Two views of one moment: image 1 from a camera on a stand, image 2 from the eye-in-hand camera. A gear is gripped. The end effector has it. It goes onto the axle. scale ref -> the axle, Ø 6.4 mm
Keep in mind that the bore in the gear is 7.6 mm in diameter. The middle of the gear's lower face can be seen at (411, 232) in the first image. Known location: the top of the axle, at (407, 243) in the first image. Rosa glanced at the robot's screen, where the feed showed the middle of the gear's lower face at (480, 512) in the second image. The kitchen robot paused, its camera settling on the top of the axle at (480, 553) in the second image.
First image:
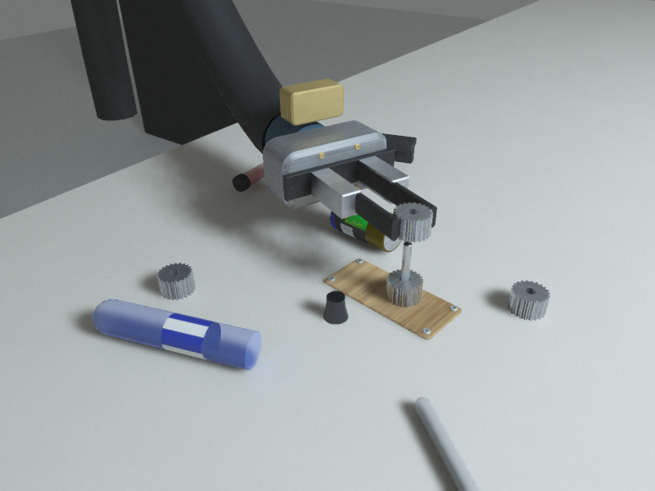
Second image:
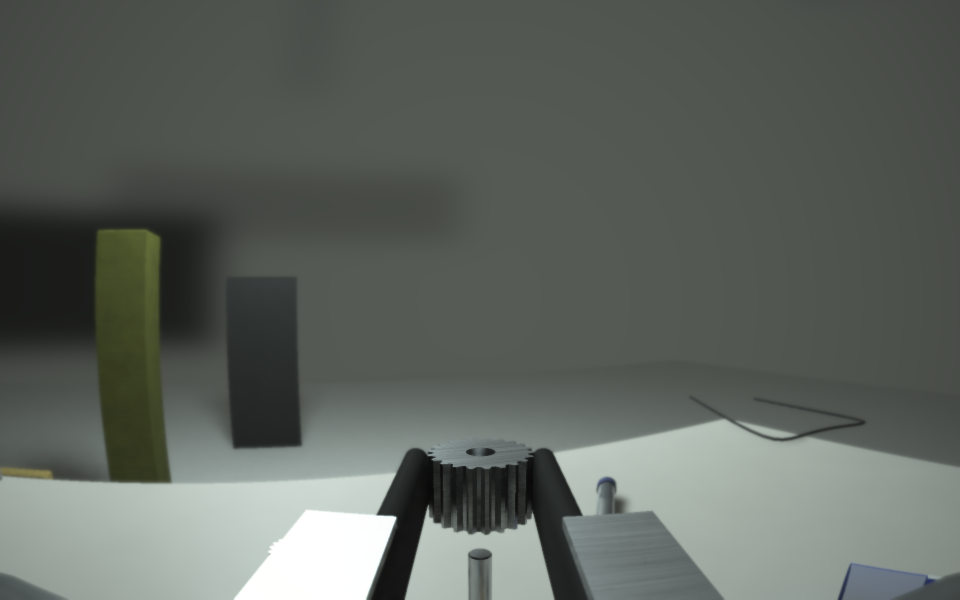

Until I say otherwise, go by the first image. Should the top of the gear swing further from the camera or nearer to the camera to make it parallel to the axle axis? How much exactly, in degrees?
0 degrees
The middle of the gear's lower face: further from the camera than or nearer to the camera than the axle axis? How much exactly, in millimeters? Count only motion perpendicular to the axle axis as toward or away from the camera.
nearer, 2.5 mm
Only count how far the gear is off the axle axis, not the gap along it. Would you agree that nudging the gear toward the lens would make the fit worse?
Yes
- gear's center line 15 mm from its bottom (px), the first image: (412, 214)
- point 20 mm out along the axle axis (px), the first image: (409, 219)
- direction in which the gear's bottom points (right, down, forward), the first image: [0.01, 0.84, 0.54]
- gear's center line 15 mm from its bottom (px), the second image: (480, 459)
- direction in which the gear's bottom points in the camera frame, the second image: [0.00, 1.00, 0.00]
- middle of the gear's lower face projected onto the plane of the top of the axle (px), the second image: (480, 547)
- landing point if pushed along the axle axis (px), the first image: (410, 245)
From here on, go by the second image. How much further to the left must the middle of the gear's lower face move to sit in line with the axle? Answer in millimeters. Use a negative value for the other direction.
+0.2
